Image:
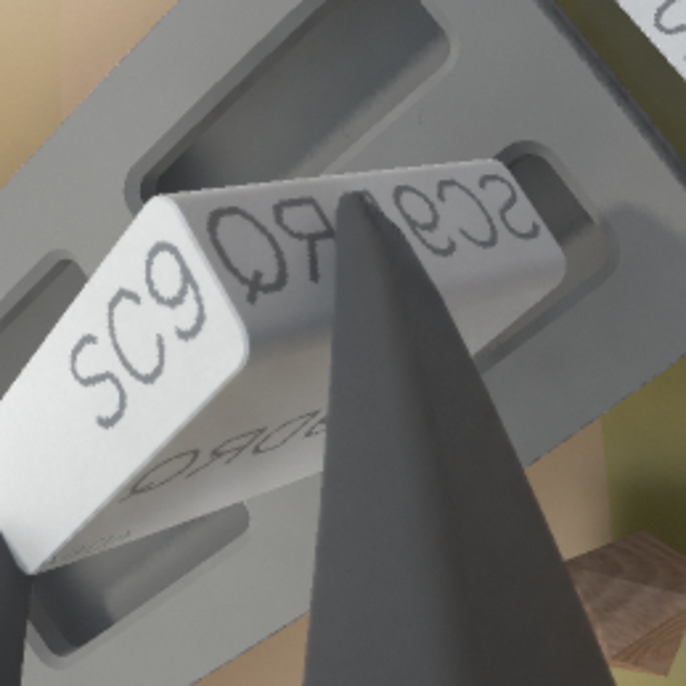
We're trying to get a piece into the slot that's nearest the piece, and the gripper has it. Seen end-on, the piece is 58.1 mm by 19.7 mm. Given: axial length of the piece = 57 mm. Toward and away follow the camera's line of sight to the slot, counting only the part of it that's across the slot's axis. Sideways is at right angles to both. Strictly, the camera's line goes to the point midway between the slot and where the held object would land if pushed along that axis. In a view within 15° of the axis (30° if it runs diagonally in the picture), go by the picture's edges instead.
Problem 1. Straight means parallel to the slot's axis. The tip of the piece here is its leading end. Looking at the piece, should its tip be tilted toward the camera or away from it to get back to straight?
away
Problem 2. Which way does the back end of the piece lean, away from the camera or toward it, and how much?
Away from the camera, 18 degrees.
